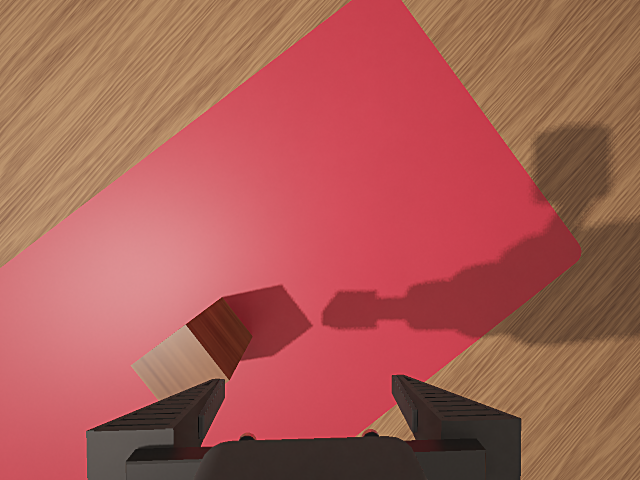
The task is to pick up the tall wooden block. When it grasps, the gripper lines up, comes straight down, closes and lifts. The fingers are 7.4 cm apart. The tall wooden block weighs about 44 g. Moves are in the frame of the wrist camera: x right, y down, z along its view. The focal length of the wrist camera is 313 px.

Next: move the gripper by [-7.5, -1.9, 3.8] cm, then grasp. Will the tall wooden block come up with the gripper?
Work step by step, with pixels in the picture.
Open fingertips: [113, 322] and [245, 320]
Their height above the table: 3.7 cm
Way in: clear.
The fingers overlap it by 2.7 cm from their tips.
They meet a corner or a slope.
That's too steep for friction to hold.
Answer: No.
